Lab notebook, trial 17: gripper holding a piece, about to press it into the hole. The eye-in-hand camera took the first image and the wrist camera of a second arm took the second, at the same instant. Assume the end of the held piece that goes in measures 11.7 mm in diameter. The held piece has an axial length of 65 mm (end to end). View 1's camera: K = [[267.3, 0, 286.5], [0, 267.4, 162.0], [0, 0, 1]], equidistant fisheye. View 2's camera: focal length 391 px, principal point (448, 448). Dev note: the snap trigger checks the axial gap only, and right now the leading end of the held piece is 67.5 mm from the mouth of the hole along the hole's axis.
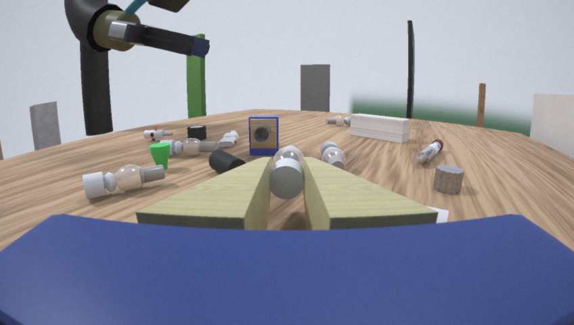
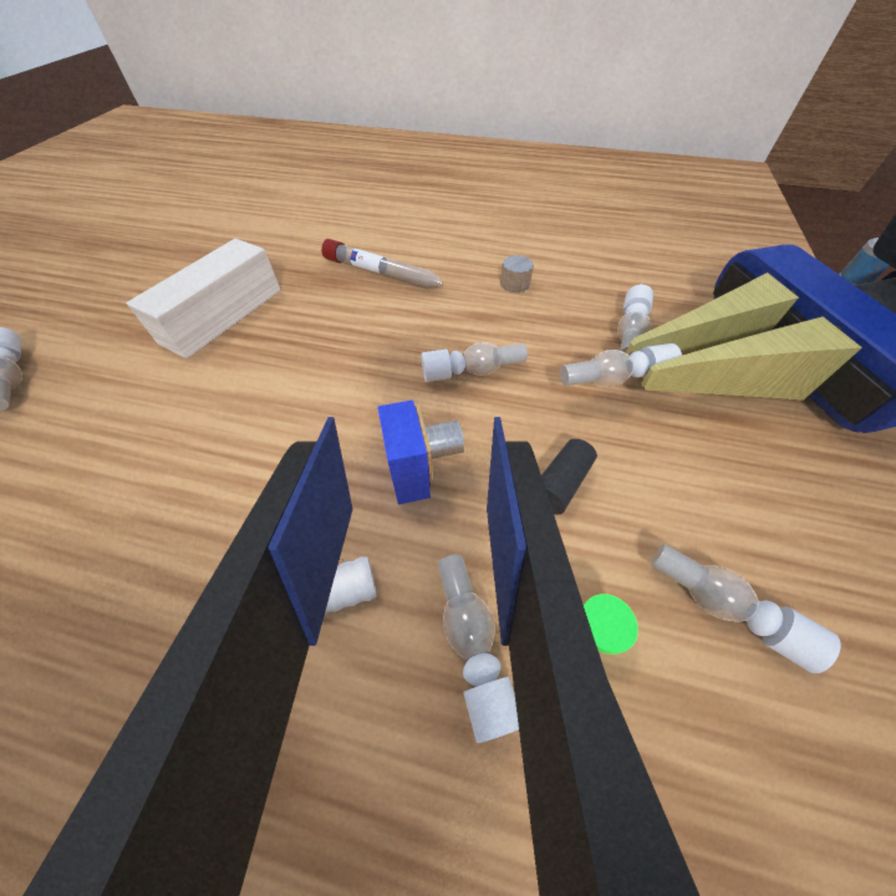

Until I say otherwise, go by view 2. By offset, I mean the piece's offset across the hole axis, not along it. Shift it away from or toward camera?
Toward

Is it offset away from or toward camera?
Away

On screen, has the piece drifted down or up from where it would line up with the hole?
Up

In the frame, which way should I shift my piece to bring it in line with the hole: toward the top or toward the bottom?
bottom

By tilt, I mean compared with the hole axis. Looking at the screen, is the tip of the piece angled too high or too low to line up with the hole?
Too high

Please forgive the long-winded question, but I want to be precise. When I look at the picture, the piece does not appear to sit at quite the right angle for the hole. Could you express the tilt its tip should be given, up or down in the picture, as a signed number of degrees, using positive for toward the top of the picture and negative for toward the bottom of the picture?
-2°

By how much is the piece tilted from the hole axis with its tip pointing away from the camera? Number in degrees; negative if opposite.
+1
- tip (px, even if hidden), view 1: (290, 152)
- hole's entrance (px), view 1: (261, 134)
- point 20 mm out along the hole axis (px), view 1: (259, 138)
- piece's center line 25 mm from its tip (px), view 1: (289, 161)
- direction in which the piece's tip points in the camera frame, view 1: [0.05, -0.27, 0.96]
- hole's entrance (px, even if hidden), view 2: (460, 436)
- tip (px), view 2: (564, 375)
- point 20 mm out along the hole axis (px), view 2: (499, 428)
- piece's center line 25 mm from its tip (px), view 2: (606, 369)
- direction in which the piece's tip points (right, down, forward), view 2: [-0.98, 0.17, -0.11]
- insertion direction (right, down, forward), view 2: [-0.97, 0.20, -0.13]
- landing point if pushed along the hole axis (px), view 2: (446, 397)
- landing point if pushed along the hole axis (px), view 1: (290, 136)
